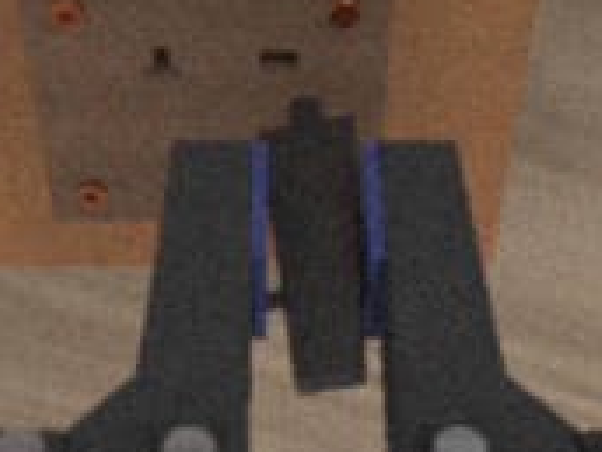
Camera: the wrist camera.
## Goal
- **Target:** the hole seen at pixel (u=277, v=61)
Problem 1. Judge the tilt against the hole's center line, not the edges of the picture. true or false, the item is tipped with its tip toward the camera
true
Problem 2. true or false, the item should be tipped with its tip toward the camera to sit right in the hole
false
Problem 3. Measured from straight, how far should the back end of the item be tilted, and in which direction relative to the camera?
2°, toward the camera
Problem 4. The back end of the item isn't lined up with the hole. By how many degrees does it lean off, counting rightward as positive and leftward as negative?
+3°
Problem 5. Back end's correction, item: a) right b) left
b
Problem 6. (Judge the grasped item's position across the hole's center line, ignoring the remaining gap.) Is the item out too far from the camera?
Yes
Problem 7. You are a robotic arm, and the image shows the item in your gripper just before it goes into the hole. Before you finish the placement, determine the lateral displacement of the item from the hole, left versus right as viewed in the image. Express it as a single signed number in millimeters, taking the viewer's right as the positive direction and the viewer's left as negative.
+3.3 mm
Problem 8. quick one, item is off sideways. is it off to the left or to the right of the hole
to the right
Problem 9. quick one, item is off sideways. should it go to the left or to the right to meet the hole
to the left
